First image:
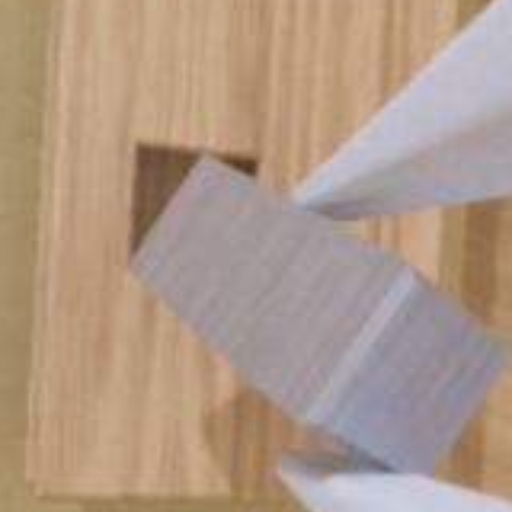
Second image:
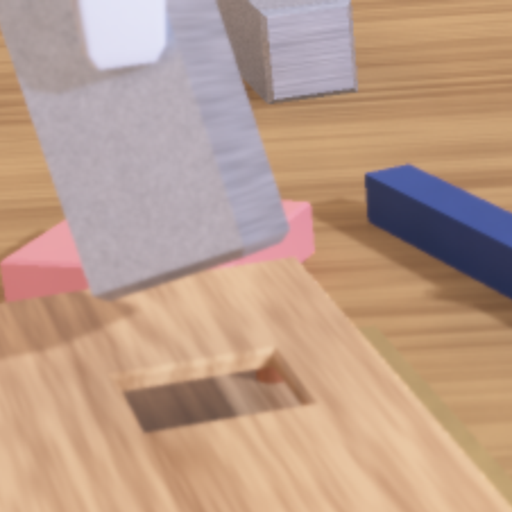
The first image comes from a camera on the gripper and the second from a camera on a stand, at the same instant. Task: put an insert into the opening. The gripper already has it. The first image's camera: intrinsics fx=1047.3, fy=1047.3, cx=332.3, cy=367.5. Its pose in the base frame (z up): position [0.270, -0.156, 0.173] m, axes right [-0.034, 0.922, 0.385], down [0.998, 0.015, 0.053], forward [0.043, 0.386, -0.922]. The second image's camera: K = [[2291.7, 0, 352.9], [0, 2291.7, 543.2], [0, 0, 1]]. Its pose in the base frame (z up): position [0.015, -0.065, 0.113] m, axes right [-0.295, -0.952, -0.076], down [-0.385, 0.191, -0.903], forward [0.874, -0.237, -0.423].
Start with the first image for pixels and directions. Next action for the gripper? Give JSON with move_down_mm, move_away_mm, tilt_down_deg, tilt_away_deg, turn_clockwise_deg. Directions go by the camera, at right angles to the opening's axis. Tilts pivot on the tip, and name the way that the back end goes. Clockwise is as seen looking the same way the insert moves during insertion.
{"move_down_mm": -4.6, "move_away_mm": 2.5, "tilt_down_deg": -21, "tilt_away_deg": -3, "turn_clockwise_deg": -27}

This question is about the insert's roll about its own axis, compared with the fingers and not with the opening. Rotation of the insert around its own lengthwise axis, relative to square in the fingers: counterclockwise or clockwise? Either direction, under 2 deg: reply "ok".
clockwise

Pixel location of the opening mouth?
(197, 214)

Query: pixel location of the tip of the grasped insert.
(212, 243)

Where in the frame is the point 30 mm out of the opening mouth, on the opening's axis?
(261, 194)

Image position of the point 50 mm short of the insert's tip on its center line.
(409, 381)

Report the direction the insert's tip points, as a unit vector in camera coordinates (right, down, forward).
[-0.49, -0.37, 0.79]

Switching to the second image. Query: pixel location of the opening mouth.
(210, 388)

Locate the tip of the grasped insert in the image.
(197, 271)

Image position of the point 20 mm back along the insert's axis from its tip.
(139, 100)

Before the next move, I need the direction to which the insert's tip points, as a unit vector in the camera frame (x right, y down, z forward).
[0.31, 0.94, 0.15]

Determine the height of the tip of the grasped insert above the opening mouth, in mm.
12.2 mm

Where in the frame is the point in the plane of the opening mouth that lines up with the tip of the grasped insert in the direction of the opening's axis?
(208, 372)

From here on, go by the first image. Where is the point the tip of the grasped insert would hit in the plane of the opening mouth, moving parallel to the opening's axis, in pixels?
(189, 248)
